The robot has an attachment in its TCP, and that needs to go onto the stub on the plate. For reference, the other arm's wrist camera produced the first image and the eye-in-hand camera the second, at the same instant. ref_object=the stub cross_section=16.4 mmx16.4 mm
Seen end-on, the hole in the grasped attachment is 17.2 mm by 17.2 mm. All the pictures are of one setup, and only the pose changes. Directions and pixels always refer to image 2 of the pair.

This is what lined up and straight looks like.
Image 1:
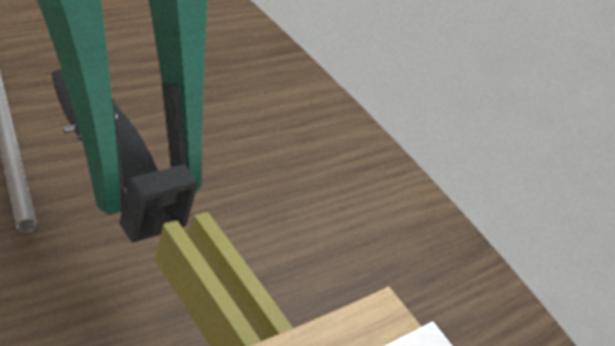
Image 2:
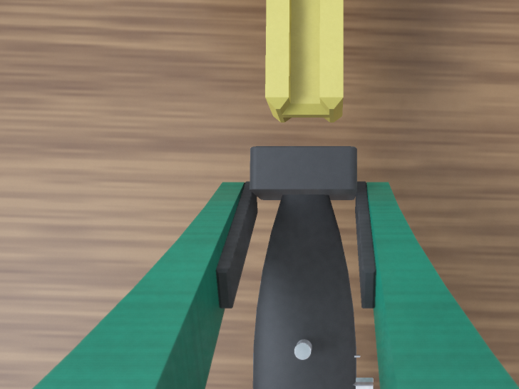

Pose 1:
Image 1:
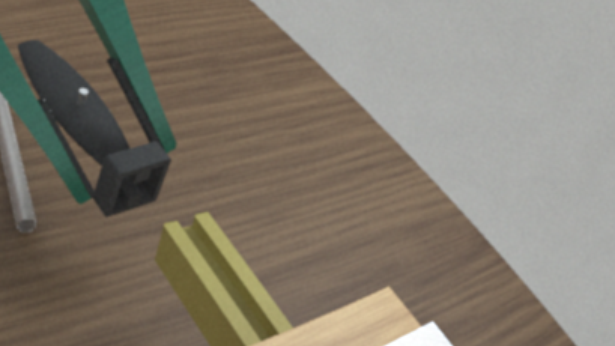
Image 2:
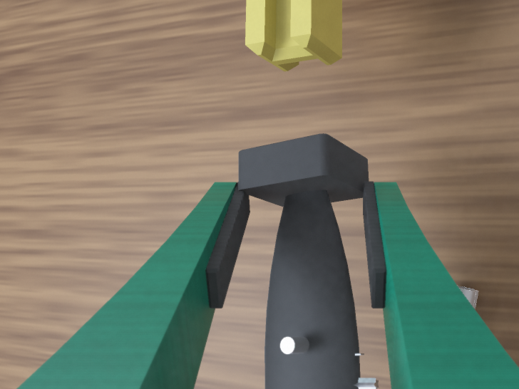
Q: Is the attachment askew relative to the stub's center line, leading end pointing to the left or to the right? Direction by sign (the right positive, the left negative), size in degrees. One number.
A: -2

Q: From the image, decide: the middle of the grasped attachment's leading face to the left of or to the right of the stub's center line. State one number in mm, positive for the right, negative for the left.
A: 3
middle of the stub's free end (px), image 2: [294, 60]
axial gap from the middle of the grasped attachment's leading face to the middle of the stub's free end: 22 mm

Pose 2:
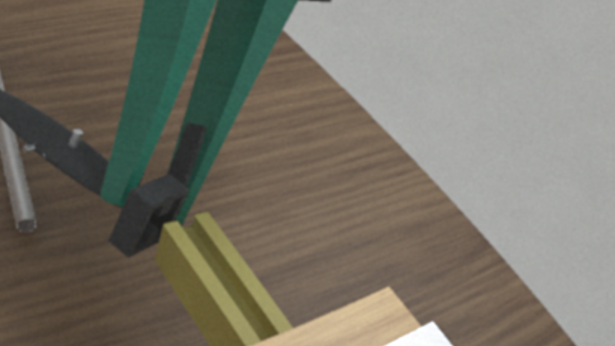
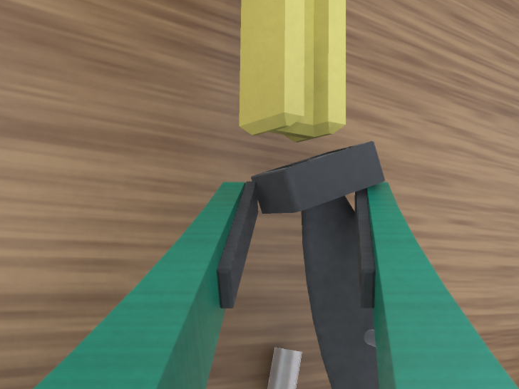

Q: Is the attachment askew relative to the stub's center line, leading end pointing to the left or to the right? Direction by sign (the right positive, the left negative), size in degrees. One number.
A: -17

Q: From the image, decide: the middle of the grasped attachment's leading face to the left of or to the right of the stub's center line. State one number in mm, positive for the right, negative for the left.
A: 4
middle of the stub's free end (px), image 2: [292, 134]
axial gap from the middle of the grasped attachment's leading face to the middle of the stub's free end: 5 mm

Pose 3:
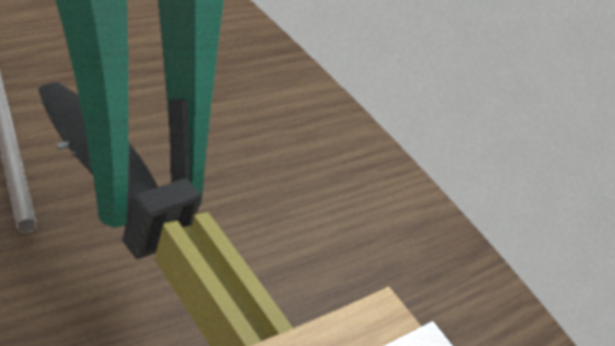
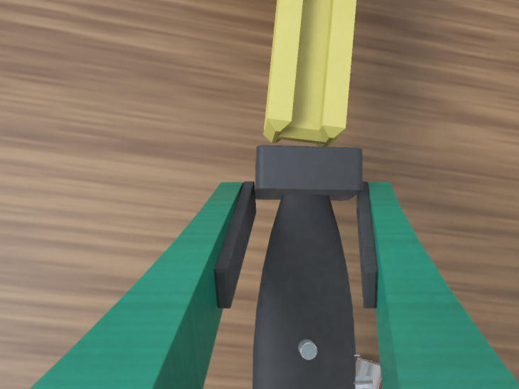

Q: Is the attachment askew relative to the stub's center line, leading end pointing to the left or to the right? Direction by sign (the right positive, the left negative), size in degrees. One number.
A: -5

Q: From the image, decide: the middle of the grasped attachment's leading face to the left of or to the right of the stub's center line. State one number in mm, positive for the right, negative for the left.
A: 1
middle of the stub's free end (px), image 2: [301, 140]
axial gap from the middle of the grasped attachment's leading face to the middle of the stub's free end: 3 mm
